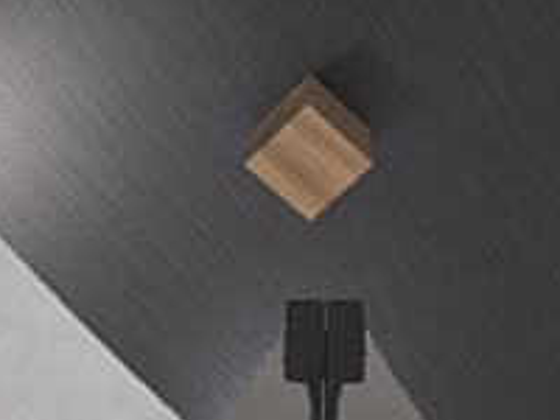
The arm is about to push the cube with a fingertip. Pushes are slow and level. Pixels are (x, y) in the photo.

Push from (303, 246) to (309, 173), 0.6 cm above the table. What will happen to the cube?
It slides along with almost no turn.
